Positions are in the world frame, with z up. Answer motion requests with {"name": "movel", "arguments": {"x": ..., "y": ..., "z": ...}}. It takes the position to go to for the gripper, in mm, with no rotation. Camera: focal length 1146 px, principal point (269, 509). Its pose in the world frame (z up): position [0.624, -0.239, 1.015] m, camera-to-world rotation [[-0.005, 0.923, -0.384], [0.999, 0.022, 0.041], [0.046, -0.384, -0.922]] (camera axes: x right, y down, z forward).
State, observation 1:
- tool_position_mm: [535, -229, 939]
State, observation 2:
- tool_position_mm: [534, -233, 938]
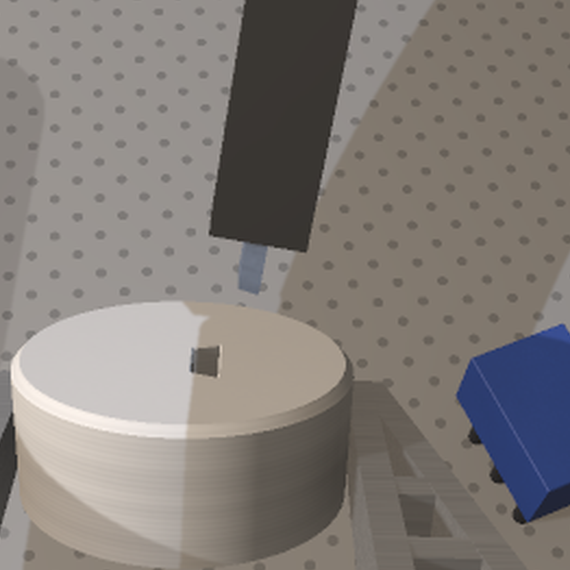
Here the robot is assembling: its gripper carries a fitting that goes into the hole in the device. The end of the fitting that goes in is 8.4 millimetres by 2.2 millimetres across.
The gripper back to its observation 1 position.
{"name": "movel", "arguments": {"x": 535, "y": -229, "z": 939}}
